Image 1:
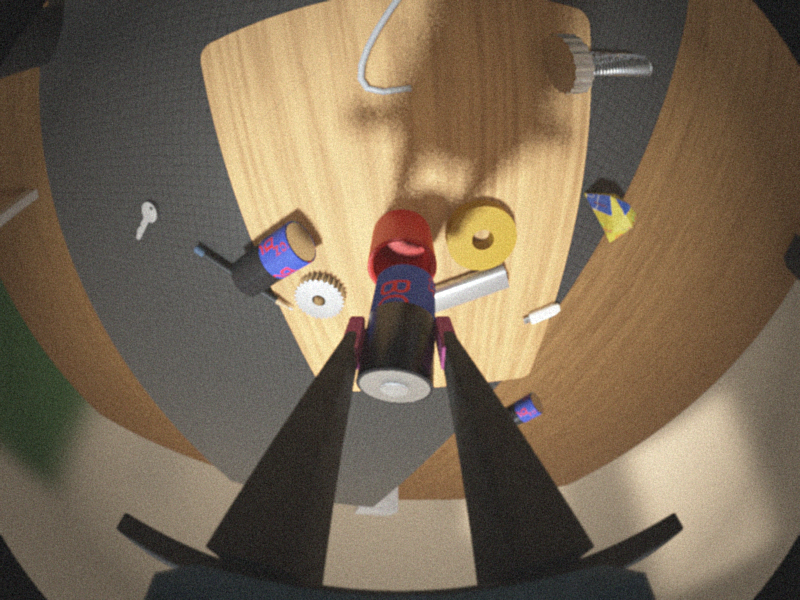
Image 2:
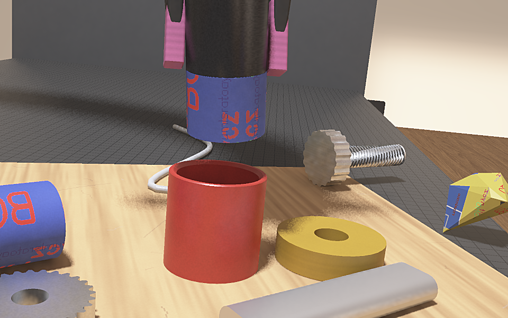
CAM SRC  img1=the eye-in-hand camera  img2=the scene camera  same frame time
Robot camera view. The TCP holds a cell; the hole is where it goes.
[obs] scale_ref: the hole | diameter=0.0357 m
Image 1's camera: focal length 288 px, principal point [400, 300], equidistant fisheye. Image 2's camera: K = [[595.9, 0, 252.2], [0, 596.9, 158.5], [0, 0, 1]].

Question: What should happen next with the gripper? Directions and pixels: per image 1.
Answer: Swing the cell's back end 5° to the right and 6° nearer to the camera, pivoting on its tip. Shift the cell 1.7 mm to the left. Then push it straight in.
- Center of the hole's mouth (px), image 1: [402, 268]
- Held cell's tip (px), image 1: [405, 287]
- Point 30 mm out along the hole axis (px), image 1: [402, 300]
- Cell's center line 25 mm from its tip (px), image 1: [401, 322]
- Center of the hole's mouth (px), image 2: [218, 171]
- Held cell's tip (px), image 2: [226, 131]
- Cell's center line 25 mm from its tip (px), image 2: [226, 72]
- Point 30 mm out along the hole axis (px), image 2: [224, 102]
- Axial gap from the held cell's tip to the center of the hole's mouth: 18.0 mm
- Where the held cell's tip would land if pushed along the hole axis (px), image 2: [222, 172]
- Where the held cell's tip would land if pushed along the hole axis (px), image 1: [405, 268]
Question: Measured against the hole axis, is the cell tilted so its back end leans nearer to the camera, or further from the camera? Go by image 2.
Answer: Nearer
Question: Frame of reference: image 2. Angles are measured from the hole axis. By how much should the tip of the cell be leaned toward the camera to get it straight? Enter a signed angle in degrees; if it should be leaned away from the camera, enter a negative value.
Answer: 7°
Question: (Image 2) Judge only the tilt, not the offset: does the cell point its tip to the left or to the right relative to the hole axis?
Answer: Right
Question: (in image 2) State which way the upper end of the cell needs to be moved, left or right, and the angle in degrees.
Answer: Right, 4 degrees
